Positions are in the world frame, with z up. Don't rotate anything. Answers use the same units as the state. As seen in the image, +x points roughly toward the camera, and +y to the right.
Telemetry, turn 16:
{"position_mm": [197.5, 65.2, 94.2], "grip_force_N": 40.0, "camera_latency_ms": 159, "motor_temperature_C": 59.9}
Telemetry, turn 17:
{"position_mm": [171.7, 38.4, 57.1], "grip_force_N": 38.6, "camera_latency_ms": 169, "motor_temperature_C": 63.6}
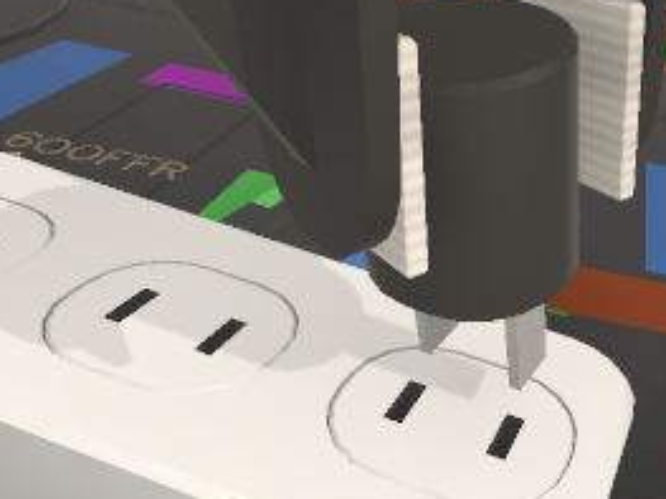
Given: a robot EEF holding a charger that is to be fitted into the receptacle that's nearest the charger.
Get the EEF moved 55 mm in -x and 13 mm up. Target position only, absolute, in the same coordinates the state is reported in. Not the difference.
[116.7, 38.4, 70.1]
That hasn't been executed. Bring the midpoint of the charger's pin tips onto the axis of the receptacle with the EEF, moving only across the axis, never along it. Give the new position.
[178.6, 36.7, 57.1]
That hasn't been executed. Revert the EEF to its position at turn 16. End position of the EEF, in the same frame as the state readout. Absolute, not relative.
[197.5, 65.2, 94.2]
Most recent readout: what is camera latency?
169 ms
